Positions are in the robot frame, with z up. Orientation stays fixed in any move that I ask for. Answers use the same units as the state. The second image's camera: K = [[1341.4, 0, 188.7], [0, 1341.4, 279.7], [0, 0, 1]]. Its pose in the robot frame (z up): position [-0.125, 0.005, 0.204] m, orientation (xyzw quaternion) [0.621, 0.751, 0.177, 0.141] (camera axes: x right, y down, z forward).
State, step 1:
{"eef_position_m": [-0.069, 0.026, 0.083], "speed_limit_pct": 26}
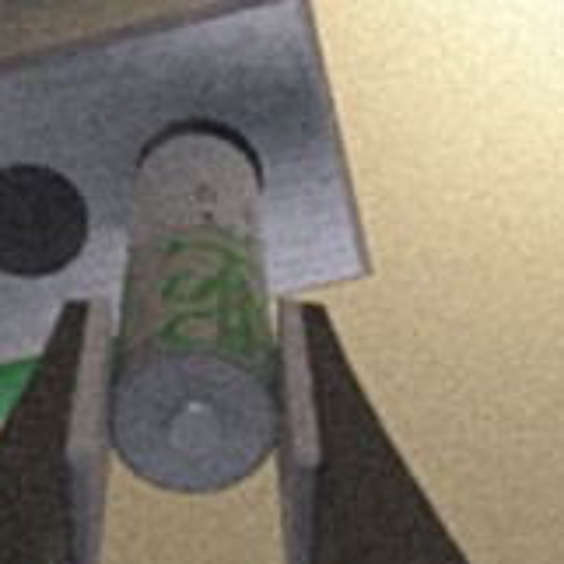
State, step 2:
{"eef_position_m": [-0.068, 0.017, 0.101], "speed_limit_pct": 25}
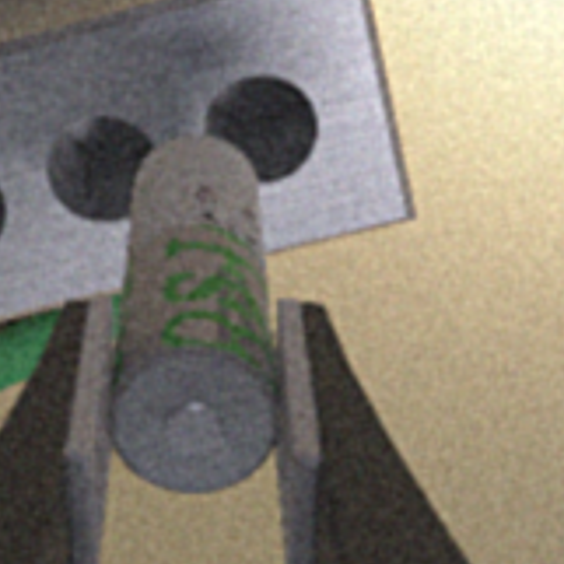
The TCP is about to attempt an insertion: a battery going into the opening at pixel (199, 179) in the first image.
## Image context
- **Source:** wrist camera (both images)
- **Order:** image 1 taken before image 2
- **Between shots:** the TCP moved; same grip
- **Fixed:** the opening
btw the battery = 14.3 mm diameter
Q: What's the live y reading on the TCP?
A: 0.017
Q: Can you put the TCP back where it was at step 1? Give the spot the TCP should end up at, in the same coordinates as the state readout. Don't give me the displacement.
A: [-0.069, 0.026, 0.083]
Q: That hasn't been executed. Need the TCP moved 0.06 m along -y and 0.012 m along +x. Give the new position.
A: [-0.056, -0.043, 0.101]
